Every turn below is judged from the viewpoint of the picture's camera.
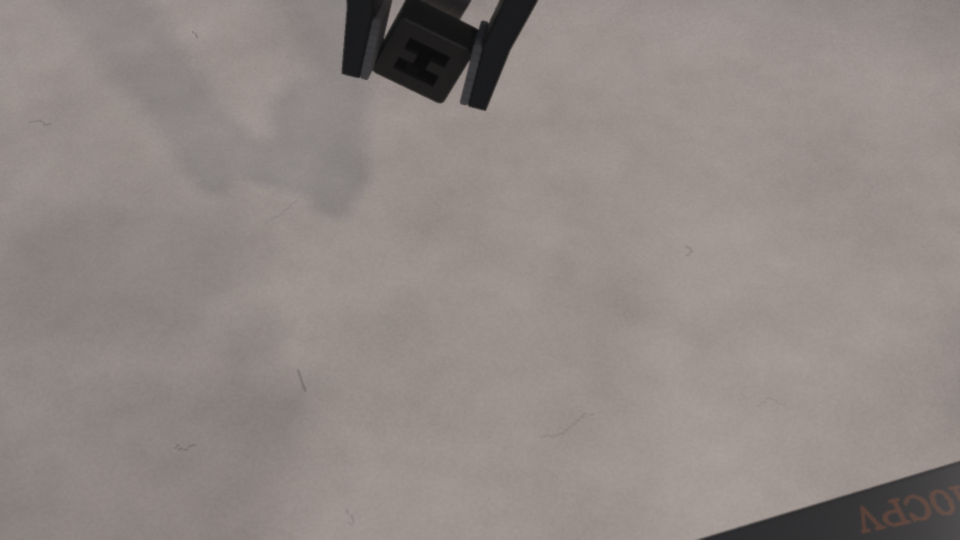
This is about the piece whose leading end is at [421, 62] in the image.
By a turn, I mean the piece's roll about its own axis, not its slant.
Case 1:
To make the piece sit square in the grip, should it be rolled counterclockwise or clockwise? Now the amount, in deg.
Counterclockwise, 14 deg
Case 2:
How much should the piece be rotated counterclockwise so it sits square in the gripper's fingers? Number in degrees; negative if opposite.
14
